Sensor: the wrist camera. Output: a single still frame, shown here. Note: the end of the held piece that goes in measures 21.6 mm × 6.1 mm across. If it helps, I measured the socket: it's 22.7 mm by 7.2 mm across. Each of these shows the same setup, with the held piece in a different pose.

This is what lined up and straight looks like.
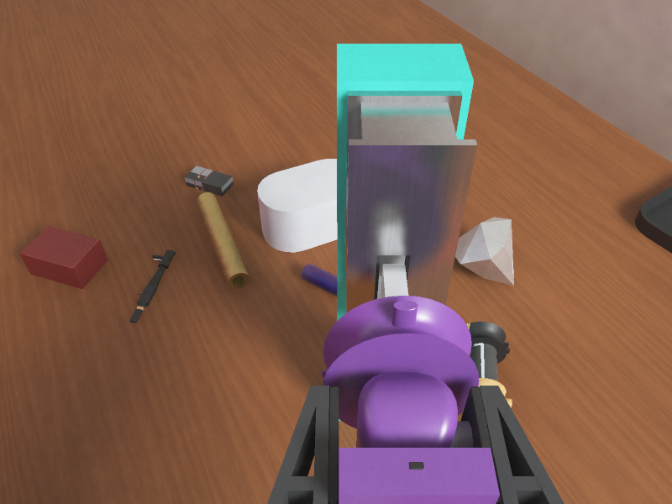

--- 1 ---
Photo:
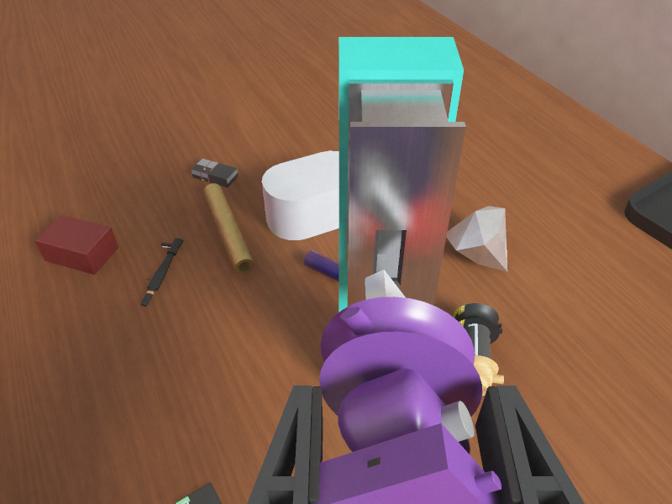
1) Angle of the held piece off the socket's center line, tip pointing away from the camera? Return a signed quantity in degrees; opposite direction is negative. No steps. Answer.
4
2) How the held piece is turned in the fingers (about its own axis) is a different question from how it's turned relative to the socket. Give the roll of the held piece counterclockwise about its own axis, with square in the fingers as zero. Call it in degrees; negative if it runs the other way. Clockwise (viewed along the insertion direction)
32

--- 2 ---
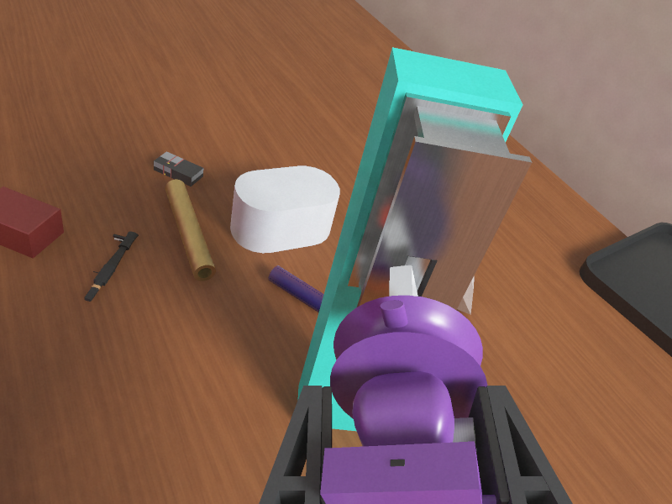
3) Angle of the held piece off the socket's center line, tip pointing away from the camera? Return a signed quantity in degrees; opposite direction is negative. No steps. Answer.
0
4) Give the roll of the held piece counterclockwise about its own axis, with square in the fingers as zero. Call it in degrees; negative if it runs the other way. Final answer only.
13

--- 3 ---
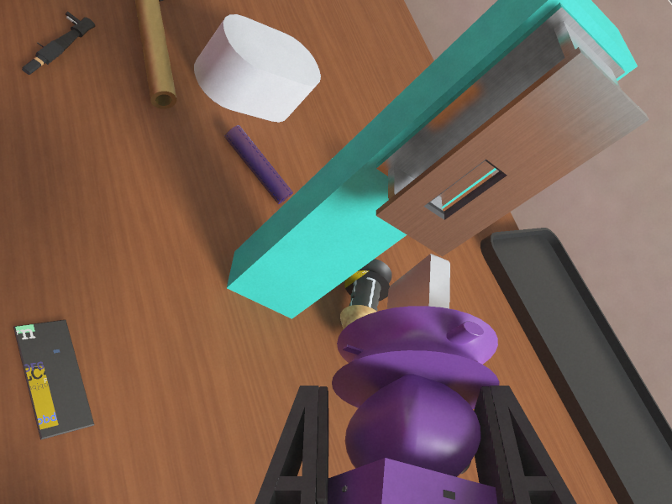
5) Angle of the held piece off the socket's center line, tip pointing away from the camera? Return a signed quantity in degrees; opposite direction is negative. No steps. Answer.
-6
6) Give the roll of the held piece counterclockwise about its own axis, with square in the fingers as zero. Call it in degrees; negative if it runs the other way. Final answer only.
-27
